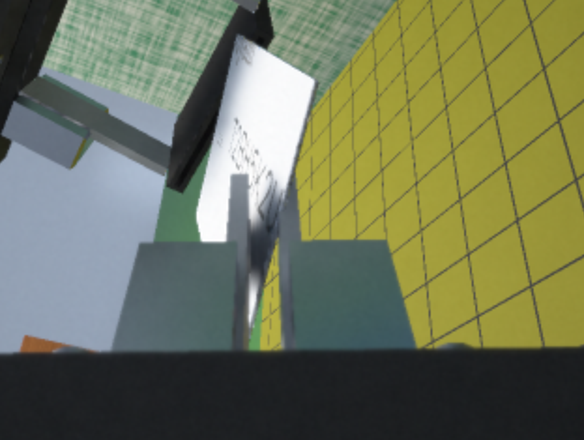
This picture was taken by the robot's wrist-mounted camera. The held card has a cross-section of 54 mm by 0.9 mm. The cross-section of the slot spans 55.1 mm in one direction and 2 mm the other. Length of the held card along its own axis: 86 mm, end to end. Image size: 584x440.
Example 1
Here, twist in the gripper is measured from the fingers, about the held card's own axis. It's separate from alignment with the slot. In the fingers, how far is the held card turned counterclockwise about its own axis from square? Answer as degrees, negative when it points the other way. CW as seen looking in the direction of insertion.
-15

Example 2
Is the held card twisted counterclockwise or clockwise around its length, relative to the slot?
Counterclockwise

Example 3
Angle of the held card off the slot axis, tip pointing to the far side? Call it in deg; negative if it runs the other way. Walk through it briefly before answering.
Tip at (217, 128)
50 mm back along its center line: (241, 179)
If it were straight, that would be at (215, 231)
The difference has a component of 47.7 px to the near side
At about 3.78 px/mm, that's 47.7 / 3.78 = 12.6 mm
Its back end leans asin(12.6 / 50) = 15° that way, so its tip points to the far side
So: 15
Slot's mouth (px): (216, 117)
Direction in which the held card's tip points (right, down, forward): [-0.17, -0.33, 0.93]
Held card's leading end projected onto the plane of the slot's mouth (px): (217, 117)
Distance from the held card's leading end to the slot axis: 0.1 mm
